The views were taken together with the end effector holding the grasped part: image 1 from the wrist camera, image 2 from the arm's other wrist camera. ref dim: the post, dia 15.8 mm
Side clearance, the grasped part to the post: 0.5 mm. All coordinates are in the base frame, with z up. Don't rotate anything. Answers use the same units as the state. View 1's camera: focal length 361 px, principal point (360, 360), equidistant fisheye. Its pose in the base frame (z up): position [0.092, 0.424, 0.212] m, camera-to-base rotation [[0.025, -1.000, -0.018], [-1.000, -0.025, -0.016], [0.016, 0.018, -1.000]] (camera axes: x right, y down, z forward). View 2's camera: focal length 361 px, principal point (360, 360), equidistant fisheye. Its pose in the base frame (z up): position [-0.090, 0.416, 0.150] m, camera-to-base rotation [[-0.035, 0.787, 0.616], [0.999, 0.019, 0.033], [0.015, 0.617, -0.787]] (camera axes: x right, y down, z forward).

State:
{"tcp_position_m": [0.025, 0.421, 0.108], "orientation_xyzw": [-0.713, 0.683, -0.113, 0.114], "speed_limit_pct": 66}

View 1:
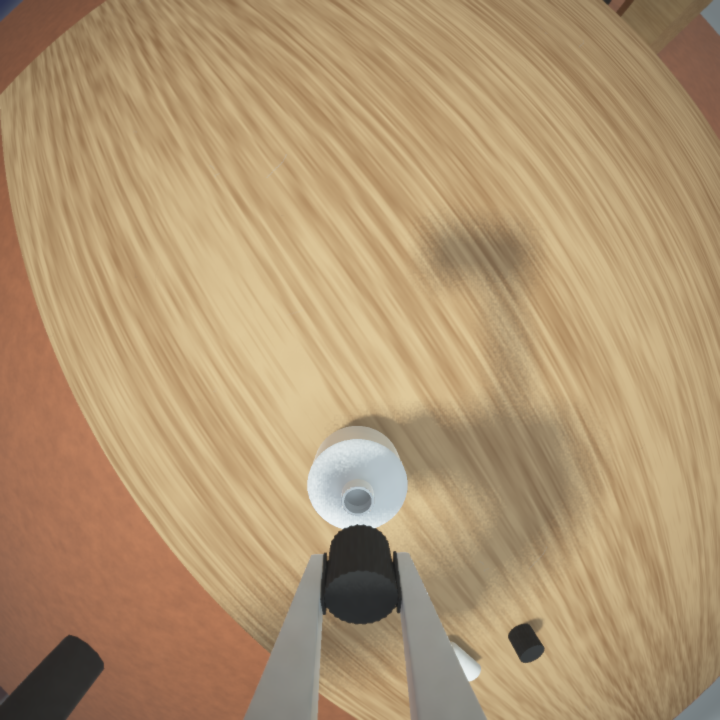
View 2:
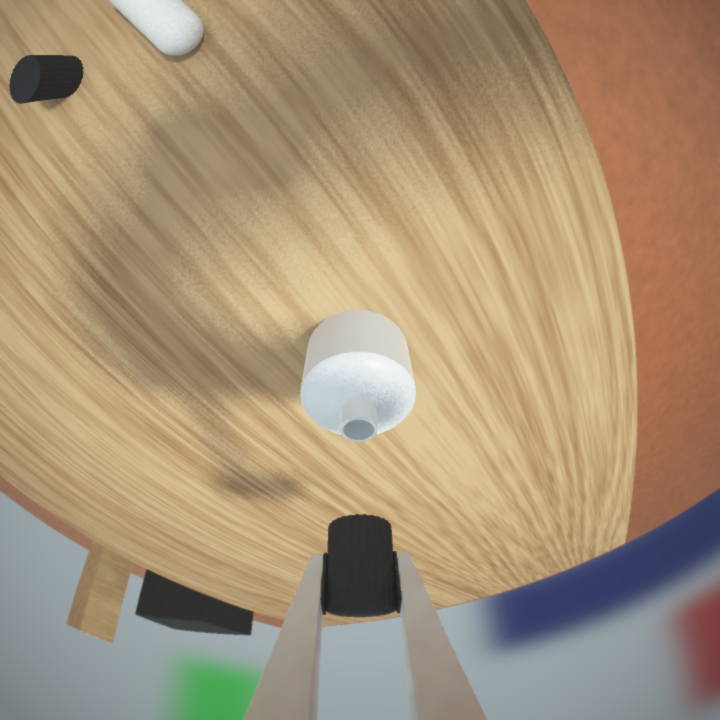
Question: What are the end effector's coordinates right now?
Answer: [0.025, 0.421, 0.108]
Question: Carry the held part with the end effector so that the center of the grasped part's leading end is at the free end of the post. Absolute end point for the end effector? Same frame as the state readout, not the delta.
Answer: [0.025, 0.421, 0.064]
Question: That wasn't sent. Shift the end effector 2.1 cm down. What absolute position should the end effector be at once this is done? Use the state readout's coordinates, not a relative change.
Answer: [0.025, 0.421, 0.087]
